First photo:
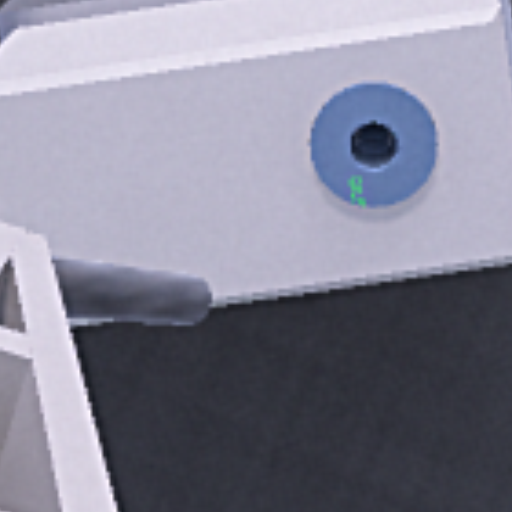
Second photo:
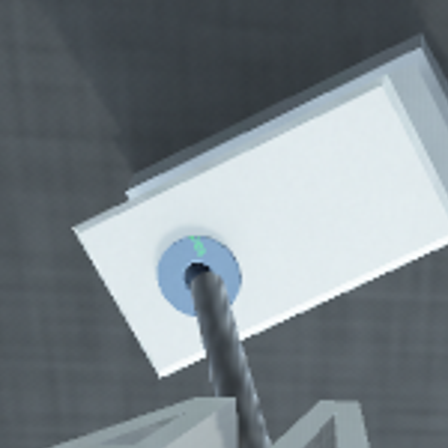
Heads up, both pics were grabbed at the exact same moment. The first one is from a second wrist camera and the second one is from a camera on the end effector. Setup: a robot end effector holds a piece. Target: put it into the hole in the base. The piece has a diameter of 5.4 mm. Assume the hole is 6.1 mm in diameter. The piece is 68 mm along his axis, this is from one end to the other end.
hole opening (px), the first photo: (373, 146)
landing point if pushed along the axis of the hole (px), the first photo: (226, 177)
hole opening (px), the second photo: (198, 277)

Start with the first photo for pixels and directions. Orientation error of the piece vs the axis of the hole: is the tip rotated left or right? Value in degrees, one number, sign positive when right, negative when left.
21

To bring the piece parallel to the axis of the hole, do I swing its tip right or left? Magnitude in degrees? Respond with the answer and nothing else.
left, 21°
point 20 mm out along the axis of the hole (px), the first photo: (372, 191)
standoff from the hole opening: 45.9 mm
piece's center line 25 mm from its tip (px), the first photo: (85, 289)
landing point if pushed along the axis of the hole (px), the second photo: (281, 231)
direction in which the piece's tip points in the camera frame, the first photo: [0.31, 0.17, 0.94]
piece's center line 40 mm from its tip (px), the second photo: (243, 426)
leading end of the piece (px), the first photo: (189, 299)
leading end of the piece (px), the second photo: (207, 286)
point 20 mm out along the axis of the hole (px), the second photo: (162, 302)

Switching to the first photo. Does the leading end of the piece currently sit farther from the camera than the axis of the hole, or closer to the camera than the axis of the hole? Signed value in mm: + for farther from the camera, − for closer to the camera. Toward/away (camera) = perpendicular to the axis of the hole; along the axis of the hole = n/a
7.3

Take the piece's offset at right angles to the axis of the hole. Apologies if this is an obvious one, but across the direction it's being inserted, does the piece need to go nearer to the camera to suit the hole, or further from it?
nearer

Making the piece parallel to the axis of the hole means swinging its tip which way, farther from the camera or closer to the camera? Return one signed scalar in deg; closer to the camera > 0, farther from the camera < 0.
20
